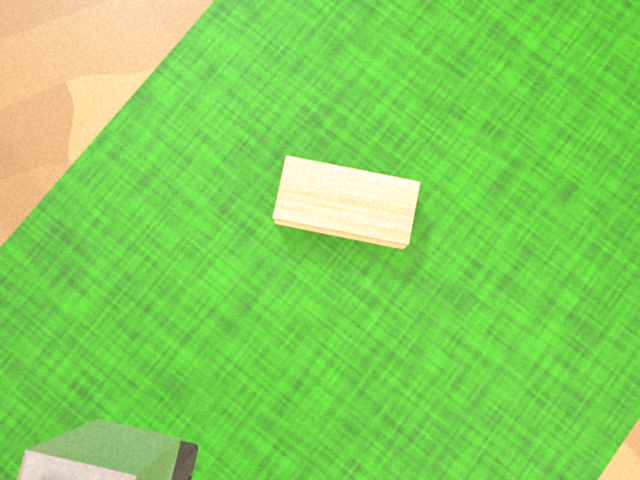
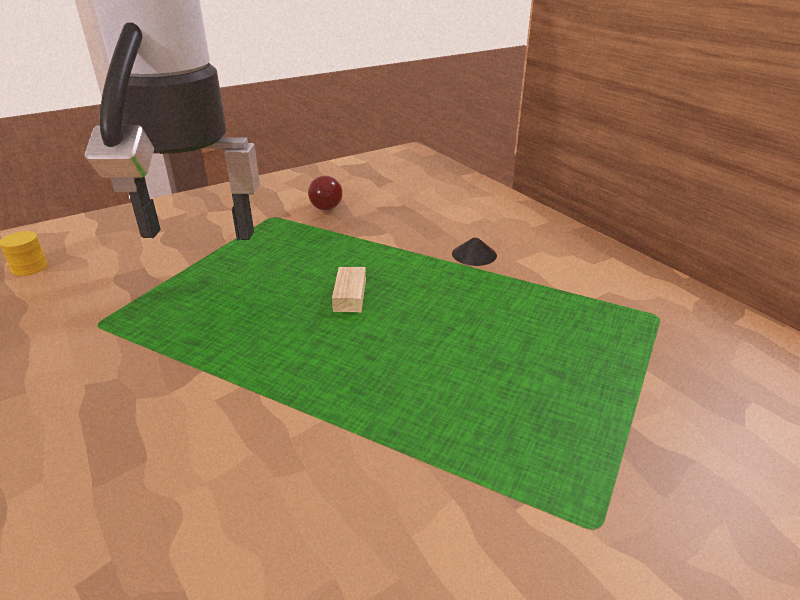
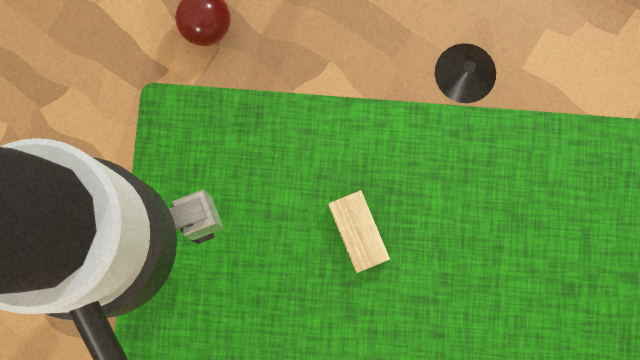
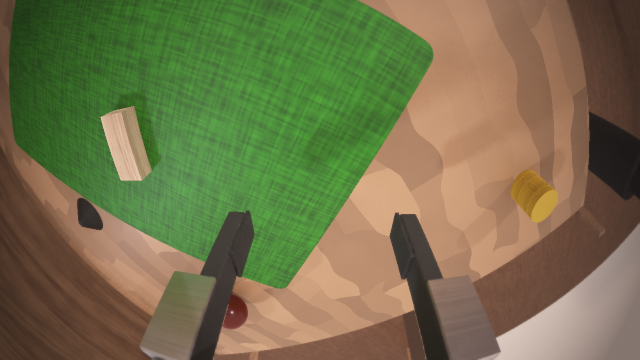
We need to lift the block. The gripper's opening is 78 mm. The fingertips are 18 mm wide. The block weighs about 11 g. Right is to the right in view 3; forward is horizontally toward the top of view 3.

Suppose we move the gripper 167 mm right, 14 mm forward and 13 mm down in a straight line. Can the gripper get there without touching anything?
Yes.
